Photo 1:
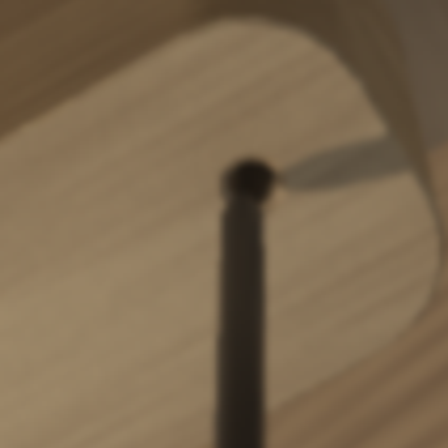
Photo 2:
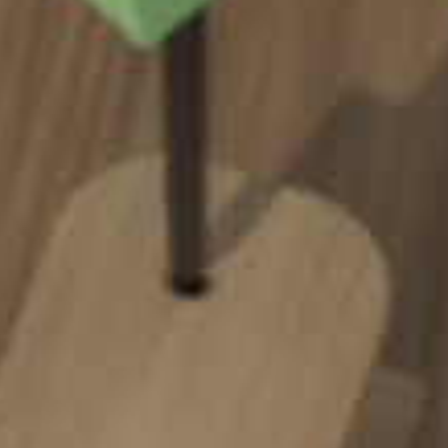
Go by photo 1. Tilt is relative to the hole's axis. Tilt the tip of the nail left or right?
Left
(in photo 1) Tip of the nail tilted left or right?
Right
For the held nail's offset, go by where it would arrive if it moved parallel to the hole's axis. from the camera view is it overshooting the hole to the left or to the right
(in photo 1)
to the left
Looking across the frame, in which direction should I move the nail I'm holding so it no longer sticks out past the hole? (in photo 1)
To the right.
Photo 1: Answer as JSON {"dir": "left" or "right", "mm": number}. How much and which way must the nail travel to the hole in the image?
{"dir": "right", "mm": 0.7}
